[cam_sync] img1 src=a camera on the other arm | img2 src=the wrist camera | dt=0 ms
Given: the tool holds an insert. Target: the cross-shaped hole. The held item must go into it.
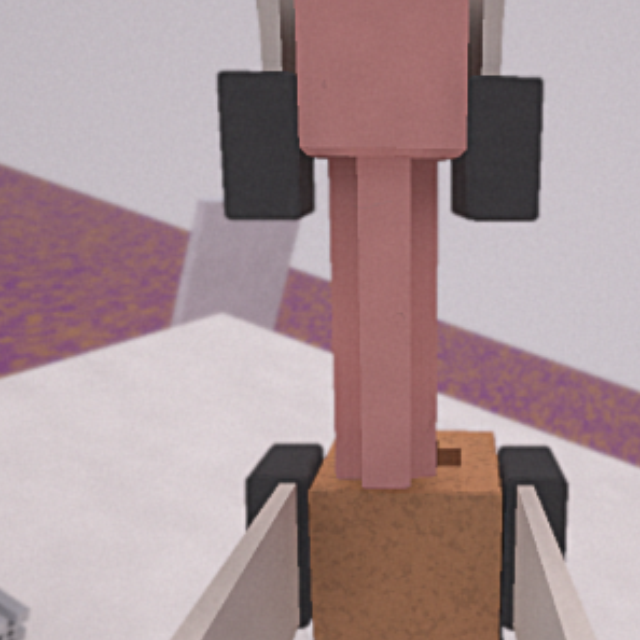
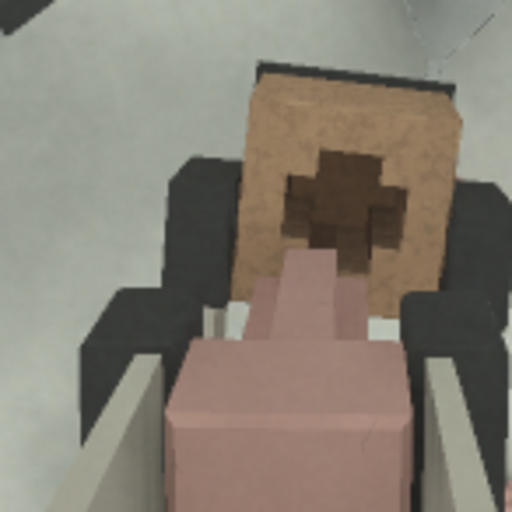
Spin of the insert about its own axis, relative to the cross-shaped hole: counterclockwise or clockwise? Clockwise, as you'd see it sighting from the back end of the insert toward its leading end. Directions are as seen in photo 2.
counterclockwise
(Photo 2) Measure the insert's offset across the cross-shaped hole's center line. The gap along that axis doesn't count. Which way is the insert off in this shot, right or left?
It's off to the left.
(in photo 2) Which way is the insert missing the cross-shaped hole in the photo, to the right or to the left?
It's missing it to the left.
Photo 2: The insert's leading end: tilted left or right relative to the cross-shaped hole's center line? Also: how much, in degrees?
0°
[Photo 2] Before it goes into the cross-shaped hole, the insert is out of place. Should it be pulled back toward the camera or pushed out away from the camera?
Pulled back
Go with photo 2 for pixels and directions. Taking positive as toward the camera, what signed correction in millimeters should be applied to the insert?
+13.0 mm
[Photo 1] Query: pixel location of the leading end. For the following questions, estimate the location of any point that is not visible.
(386, 471)
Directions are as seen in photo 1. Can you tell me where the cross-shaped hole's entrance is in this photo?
(411, 456)
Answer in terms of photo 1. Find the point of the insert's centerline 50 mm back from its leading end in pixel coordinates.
(383, 150)
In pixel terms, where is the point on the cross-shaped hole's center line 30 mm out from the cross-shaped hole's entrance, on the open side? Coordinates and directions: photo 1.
(411, 289)
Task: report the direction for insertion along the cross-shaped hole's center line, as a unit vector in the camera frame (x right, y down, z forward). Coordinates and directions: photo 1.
[-0.01, 0.97, 0.23]
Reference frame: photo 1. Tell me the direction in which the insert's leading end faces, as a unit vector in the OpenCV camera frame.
[-0.01, 0.97, 0.23]
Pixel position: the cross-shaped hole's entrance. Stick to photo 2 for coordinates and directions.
(344, 212)
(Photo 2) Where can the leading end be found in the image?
(312, 300)
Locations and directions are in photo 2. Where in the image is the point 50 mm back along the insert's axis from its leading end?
(297, 439)
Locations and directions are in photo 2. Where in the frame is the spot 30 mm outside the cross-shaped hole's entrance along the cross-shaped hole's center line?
(343, 267)
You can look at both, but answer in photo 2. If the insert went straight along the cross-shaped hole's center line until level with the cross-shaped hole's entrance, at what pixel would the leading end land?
(312, 295)
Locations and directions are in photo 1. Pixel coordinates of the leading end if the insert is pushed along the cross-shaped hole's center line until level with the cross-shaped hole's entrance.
(386, 484)
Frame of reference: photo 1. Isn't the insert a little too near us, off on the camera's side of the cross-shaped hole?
Yes
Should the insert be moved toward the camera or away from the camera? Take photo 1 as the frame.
away from the camera
